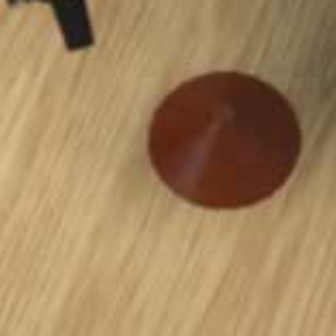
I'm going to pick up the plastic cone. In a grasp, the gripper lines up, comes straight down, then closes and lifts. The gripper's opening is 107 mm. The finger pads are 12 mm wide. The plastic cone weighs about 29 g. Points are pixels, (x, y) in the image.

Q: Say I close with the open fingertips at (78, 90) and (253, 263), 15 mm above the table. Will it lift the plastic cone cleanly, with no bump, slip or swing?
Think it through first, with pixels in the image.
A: Way in: clear.
Between the pads: nothing. They close 10 mm short of it.
Answer: No
